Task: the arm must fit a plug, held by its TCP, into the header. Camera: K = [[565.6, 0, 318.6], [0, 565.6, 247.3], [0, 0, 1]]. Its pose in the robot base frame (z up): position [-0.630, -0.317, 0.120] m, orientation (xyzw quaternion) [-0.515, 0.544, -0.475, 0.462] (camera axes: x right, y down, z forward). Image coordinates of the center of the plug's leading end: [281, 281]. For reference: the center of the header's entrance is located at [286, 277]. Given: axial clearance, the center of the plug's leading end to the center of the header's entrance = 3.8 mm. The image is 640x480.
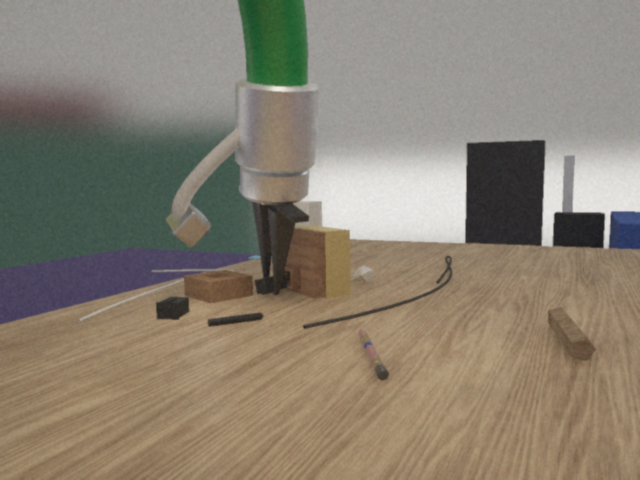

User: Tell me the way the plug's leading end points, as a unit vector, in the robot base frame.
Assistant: [0.59, -0.80, 0.08]
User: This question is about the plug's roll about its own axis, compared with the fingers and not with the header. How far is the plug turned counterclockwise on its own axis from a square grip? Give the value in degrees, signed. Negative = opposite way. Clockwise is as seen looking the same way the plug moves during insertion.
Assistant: +27
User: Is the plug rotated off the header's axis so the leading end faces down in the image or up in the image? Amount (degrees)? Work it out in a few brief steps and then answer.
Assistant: Leading end at [281, 281]
20 mm back along its center line: [265, 285]
If it were straight, that would be at [264, 283]
The difference has a component of 2.0 px down in the image
At about 0.99 px/mm, that's 2.0 / 0.99 = 2.0 mm
Its back end leans asin(2.0 / 20) = 6° that way, so its leading end points up in the image
So: 6 degrees up
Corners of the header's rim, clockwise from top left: [281, 269], [290, 271], [290, 286], [281, 283]
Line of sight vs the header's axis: 62 degrees
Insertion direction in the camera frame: [0.85, -0.08, 0.53]
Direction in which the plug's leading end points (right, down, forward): [0.77, -0.17, 0.61]
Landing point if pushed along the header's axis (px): [284, 280]
